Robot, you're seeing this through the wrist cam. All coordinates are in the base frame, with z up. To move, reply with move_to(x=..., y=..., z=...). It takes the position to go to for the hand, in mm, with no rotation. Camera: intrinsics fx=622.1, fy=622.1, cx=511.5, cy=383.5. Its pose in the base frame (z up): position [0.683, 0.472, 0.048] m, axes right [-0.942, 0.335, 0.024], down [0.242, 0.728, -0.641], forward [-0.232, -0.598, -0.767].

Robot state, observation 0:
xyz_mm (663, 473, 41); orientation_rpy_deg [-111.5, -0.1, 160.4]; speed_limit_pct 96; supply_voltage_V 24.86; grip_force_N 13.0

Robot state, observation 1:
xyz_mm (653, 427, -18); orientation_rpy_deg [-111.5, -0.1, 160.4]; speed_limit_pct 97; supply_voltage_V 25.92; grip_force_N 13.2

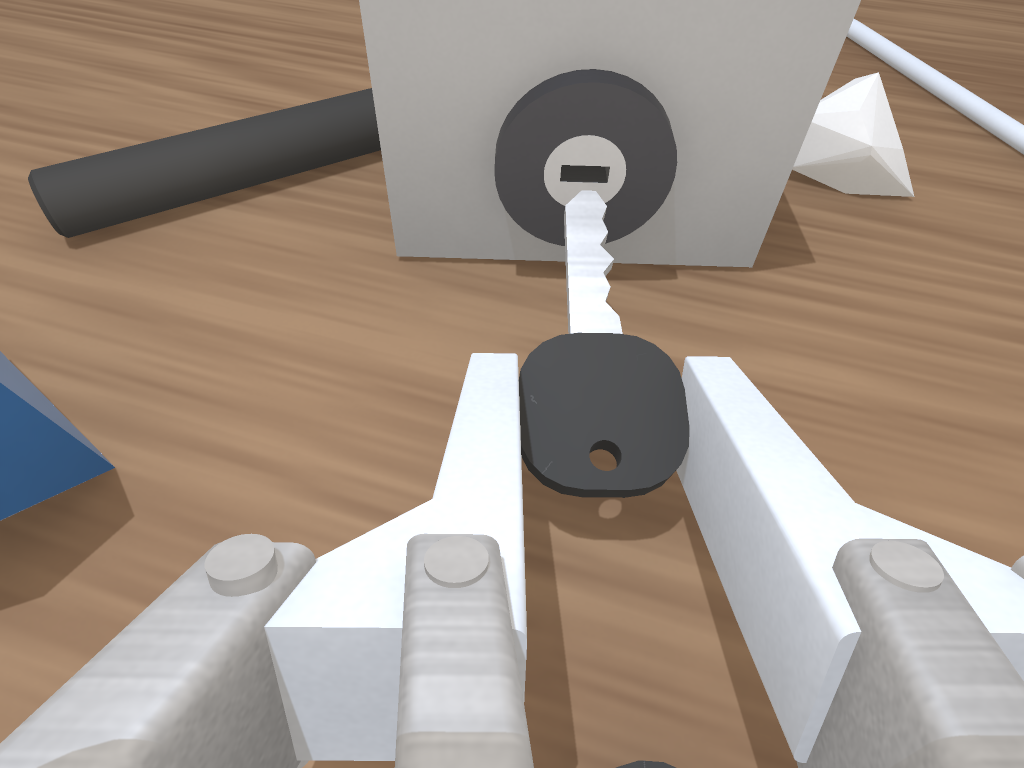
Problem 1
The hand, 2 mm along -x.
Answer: move_to(x=651, y=427, z=-18)
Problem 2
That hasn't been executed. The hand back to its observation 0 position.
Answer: move_to(x=663, y=473, z=41)
